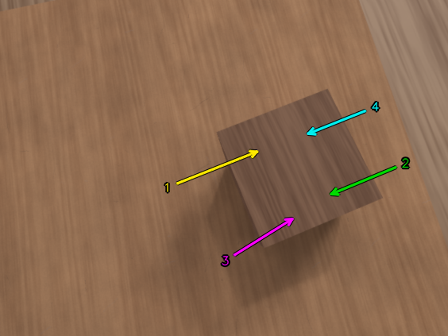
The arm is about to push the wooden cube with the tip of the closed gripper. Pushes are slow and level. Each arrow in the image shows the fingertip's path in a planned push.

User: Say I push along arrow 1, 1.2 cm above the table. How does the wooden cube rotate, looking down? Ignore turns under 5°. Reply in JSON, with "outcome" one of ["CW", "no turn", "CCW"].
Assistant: {"outcome": "CW"}
